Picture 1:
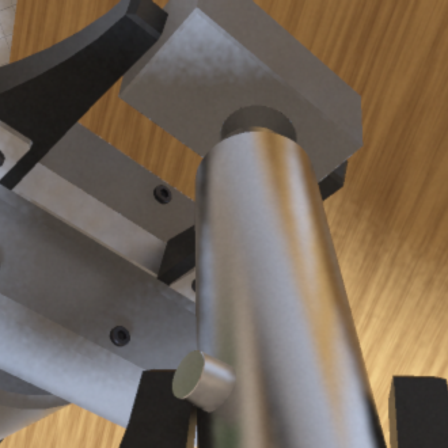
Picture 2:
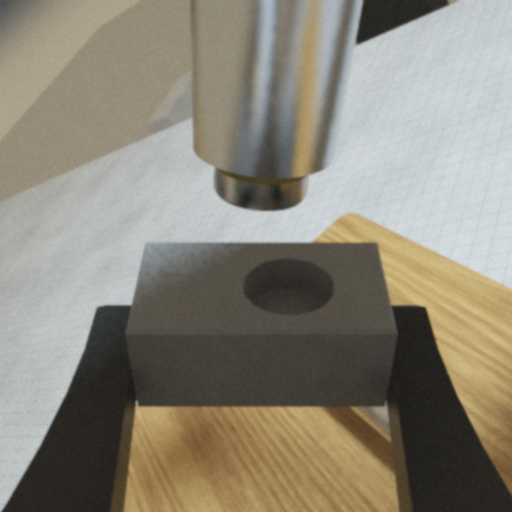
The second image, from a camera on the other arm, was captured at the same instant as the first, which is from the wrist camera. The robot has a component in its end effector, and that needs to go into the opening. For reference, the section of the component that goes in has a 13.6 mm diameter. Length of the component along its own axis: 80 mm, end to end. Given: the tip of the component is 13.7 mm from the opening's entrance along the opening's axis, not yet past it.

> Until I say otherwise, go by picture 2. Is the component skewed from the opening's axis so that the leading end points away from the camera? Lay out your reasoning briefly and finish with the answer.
If it were straight, the component would be seen about 59° from end-on
It's seen about 66° from end-on
Its rear end leans 66 - 59 = 7° away from the camera, so its leading end points toward the camera
=> no
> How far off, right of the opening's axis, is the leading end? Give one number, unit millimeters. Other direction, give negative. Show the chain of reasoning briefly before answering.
Leading end at (260, 191), opening at (288, 284)
Gap along the axis ≈ 13.7 mm
Pushed straight in, it lands at (260, 267)
Its miss has a component of 28.6 px left
Scale that way ≈ 6.41 px/mm
Offset = 28.6 / 6.41 = 4.5 mm
=> -4.5
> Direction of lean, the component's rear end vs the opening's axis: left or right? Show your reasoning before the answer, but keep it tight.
Leading end at (260, 191)
20 mm back along its center line: (272, 47)
If it were straight, that would be at (259, 51)
The difference has a component of 11.8 px right
At about 7.88 px/mm, that's 11.8 / 7.88 = 1.5 mm
Its rear end leans asin(1.5 / 20) = 4° that way, so its leading end points left
=> right
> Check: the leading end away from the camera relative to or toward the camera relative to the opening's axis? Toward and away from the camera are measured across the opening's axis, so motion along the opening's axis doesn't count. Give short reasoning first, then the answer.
Picture 2: leading end at (260, 191), opening at (288, 284)
Picture 1: leading end at (252, 159), opening at (258, 139)
Let g be the gap along the axis, d the offset away from picture 2's camera, and s the offset to the right in picture 2
s ≈ -4.5 mm
In picture 2 it looks 13.3 mm out along the axis: 0.79 g + 0.62 d + 0.02 s = 13.3
In picture 1 it looks 3.4 mm out along the axis: 0.6 g - 0.62 d + 0.5 s = 3.4
Solving: g = 13.7 mm, d = 4.1 mm
=> away
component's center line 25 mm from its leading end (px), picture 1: (265, 261)
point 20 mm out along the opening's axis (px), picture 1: (253, 213)
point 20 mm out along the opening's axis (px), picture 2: (292, 167)
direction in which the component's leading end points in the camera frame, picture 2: [-0.08, 0.81, 0.58]
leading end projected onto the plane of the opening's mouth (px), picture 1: (256, 110)
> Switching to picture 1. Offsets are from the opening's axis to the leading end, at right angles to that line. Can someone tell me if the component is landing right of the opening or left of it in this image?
It's landing left of it.
